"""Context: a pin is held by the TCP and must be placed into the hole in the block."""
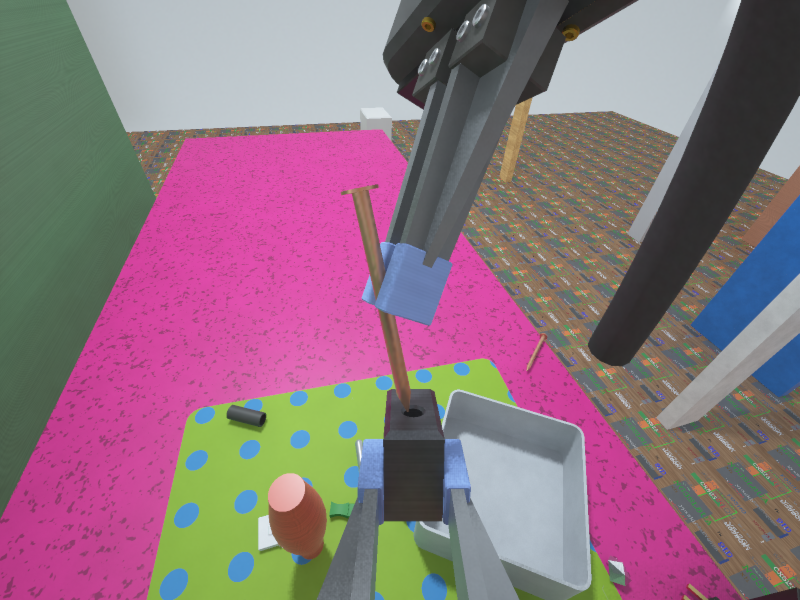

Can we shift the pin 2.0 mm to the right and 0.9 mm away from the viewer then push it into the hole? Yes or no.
No. Swing the pin's tail end 10.8 degrees to the right and 6.3 degrees away from the viewer, pivoting on its tip. Then make that move, and push it straight in.
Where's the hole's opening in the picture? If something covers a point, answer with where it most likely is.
(413, 410)
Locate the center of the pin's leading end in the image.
(407, 411)
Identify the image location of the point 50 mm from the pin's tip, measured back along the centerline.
(379, 280)
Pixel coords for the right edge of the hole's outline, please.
(422, 411)
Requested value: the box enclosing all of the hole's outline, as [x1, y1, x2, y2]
[403, 406, 422, 415]
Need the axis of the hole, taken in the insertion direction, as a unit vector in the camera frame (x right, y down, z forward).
[0.00, 0.98, 0.20]
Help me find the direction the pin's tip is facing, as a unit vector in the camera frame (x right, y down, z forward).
[0.19, 0.94, 0.29]
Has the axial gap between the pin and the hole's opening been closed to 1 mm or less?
Yes
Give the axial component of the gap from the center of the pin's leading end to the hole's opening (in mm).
0.2 mm
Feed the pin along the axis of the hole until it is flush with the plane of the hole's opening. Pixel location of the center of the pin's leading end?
(407, 412)
